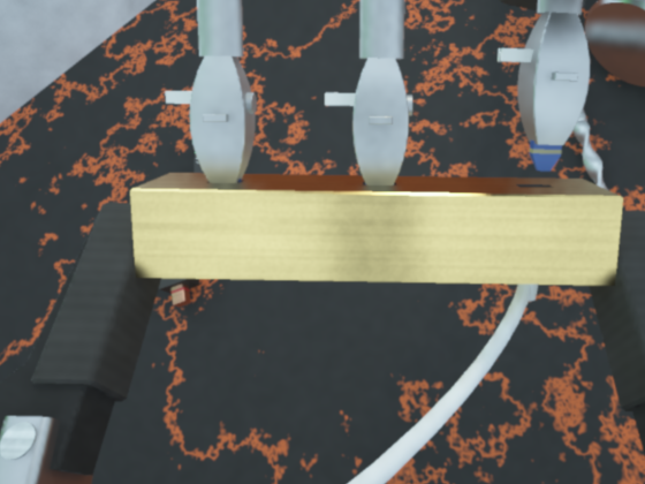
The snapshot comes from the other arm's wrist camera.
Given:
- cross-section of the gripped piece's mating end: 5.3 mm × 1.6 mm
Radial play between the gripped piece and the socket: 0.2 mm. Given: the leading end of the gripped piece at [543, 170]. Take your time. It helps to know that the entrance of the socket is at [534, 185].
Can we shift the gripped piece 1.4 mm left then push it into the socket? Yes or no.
No. Turn the gripped piece 6.2 deg clockwise, as seen from its back end. Then make that move, and slide it straight in.
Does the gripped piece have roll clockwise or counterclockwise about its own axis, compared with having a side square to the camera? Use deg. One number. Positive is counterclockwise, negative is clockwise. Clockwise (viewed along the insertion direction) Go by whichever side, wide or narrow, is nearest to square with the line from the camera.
25.7
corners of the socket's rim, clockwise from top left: [517, 184], [547, 185], [551, 187], [520, 186]
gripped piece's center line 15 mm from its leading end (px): [551, 88]
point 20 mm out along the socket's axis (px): [541, 76]
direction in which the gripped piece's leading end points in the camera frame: [-0.03, 0.98, 0.18]
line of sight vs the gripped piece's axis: 80.2 deg
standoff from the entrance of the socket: 2.9 mm
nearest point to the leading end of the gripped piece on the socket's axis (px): [535, 170]
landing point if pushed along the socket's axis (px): [542, 186]
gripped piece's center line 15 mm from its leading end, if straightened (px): [549, 88]
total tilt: 1.7 deg
